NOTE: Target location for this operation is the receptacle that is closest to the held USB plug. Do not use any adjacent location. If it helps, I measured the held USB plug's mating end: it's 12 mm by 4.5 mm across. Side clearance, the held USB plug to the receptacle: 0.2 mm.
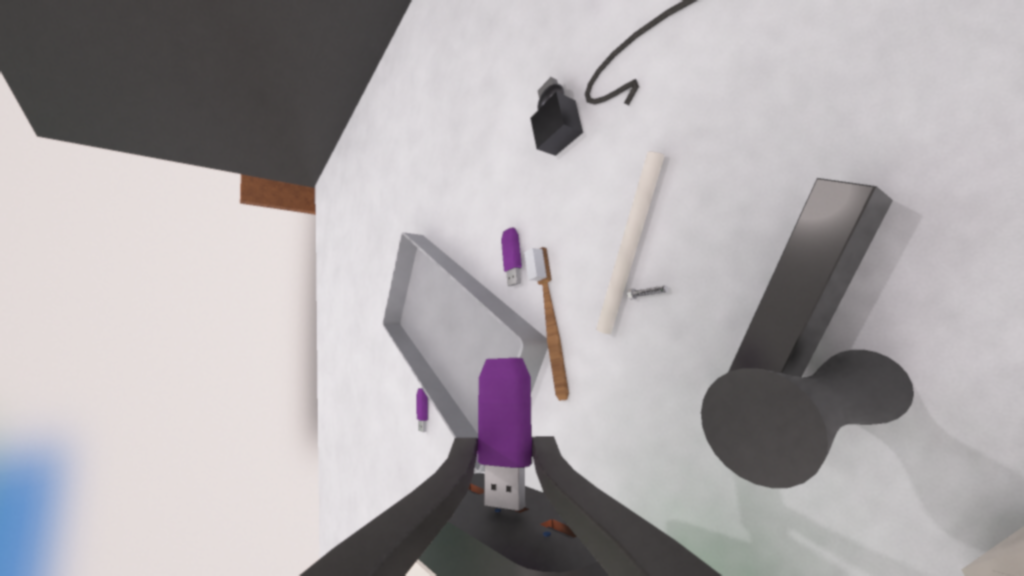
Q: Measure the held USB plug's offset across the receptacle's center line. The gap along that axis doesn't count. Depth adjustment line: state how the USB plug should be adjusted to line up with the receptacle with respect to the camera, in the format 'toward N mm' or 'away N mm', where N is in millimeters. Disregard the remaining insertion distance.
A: away 4.5 mm
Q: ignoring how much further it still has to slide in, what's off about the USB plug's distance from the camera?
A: it's too close
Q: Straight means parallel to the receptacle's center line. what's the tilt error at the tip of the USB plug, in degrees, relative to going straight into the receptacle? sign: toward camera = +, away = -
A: +5°
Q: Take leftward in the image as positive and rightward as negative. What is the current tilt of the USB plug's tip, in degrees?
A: 3°
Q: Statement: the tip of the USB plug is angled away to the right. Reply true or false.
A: false
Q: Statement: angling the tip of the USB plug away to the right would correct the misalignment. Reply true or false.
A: true
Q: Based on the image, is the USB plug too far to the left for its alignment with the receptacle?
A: Yes
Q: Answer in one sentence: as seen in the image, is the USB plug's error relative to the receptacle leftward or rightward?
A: Its error is leftward.
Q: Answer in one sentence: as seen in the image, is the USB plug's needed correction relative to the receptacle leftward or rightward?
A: Its needed correction is rightward.
